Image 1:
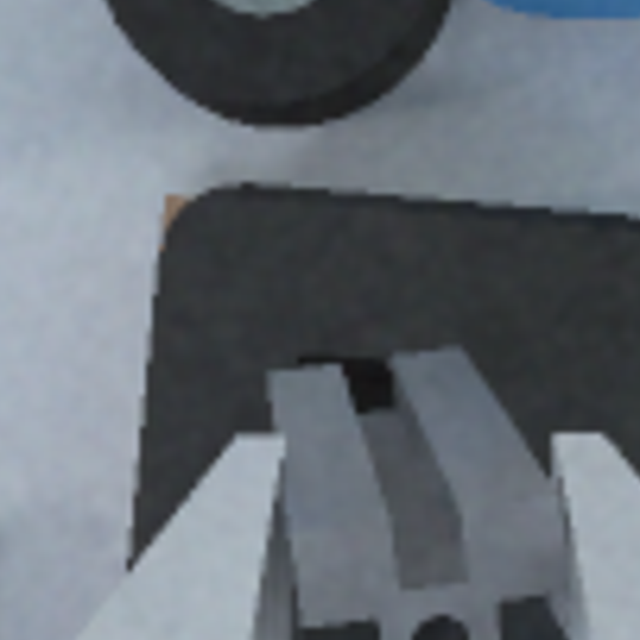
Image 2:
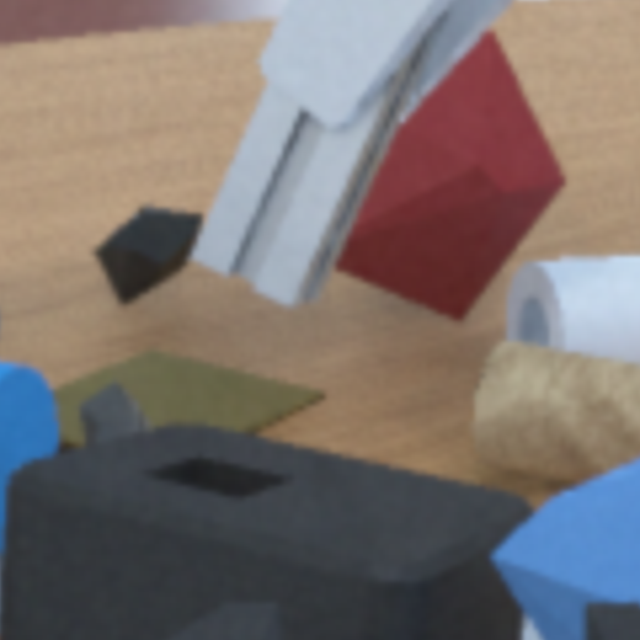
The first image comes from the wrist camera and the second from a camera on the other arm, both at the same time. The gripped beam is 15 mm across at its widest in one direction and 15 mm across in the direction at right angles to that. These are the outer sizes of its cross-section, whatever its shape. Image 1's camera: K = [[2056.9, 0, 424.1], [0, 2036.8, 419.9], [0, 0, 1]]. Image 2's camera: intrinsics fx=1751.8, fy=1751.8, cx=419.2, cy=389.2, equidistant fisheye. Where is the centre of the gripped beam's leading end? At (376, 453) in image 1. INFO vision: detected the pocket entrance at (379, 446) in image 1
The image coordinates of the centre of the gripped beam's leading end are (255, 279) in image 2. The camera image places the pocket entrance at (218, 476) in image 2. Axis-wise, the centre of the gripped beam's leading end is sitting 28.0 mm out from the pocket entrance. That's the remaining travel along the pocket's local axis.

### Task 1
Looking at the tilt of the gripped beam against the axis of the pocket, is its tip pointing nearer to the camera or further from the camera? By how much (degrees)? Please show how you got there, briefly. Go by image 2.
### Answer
If it were straight, the gripped beam would be seen about 82° from end-on
It's seen about 80° from end-on
Its back end leans 82 - 80 = 2° nearer to the camera, so its tip points further from the camera
=> further, 2°
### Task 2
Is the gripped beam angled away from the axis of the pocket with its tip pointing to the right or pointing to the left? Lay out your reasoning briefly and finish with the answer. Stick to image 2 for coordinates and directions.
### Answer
Tip at (255, 279)
20 mm back along its center line: (316, 143)
If it were straight, that would be at (272, 131)
The difference has a component of 45.5 px to the right
At about 7.52 px/mm, that's 45.5 / 7.52 = 6.1 mm
Its back end leans asin(6.1 / 20) = 18° that way, so its tip points to the left
=> left
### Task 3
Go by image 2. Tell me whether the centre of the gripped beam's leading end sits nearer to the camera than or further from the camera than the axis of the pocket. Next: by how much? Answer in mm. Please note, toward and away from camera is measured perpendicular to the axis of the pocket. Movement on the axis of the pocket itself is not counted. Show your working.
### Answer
Tip at (255, 279), pocket at (218, 476)
Gap along the axis ≈ 28.0 mm
Pushed straight in, it lands at (235, 480)
Its miss has a component of 2.3 px nearer to the camera
Scale that way ≈ 1.78 px/mm
Offset = 2.3 / 1.78 = 1.3 mm
=> nearer, 1.3 mm
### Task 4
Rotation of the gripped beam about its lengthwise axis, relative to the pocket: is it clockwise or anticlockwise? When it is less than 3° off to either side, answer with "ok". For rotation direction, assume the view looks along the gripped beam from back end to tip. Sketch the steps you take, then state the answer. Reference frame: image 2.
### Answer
Across its tip, its midline runs from (207, 255) to (304, 303)
Matched to the pocket, that would run from (212, 255) to (300, 303)
So it's rolled about 12° anticlockwise
=> anticlockwise
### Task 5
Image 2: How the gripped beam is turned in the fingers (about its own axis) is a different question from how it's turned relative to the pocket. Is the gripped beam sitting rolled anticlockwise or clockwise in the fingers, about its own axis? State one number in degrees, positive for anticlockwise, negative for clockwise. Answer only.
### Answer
+6
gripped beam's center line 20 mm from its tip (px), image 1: (398, 519)
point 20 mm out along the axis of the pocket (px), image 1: (379, 428)
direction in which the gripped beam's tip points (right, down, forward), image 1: [-0.10, -0.21, 0.97]
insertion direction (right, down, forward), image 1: [-0.02, 0.09, 1.00]
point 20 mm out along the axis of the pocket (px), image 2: (233, 334)
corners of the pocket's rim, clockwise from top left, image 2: (138, 474), (199, 456), (296, 479), (239, 499)
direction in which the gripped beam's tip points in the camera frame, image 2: [-0.42, 0.89, 0.19]
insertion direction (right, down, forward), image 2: [-0.12, 0.98, 0.18]
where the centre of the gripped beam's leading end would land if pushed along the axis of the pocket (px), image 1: (377, 474)
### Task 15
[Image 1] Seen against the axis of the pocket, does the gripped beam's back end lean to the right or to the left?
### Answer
right
